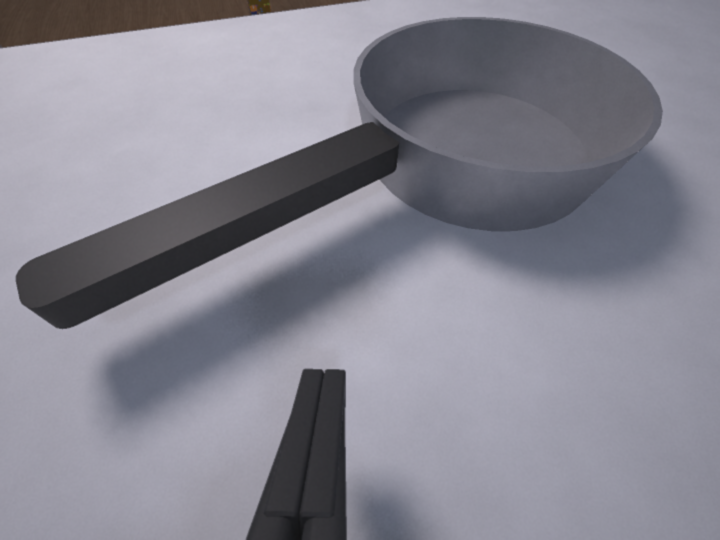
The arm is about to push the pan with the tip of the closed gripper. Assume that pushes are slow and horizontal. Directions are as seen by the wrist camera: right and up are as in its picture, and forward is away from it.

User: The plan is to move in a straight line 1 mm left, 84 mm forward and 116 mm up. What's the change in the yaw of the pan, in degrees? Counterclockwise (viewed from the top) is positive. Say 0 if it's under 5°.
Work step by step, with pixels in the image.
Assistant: The push goes from (324, 390) to (337, 113).
In the image, it goes mostly up.
The center of mass is at (470, 133). Projected to the push's height, it's at (477, 109).
The push's line passes left of the center of mass.
Pushing up, left of the center of mass, turns it clockwise.
Answer: -31
